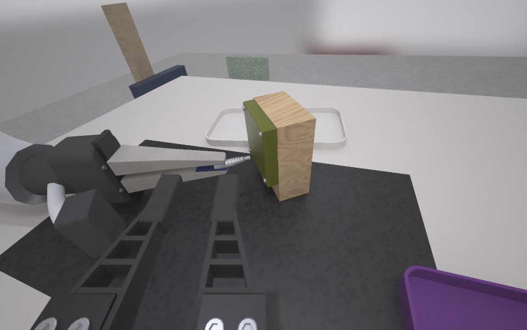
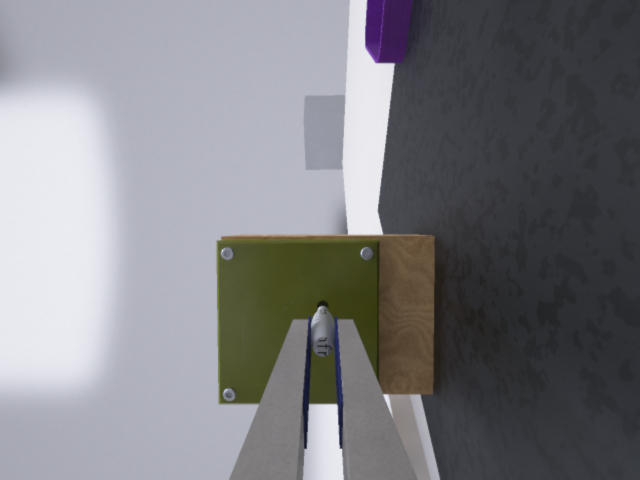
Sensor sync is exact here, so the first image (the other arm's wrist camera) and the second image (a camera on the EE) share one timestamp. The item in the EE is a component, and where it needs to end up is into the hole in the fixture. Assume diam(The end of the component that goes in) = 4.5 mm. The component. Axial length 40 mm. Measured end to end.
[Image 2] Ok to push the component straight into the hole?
Yes. It's lined up and straight, so slide it straight in.
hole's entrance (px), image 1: (257, 155)
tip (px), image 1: (249, 157)
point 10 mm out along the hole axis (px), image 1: (248, 157)
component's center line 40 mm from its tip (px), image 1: (214, 166)
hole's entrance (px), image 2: (322, 306)
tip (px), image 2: (322, 311)
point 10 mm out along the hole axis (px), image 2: (322, 312)
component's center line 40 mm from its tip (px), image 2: (322, 346)
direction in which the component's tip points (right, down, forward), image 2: [0.01, -0.04, 1.00]
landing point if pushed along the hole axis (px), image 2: (322, 306)
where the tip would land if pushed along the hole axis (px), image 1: (257, 155)
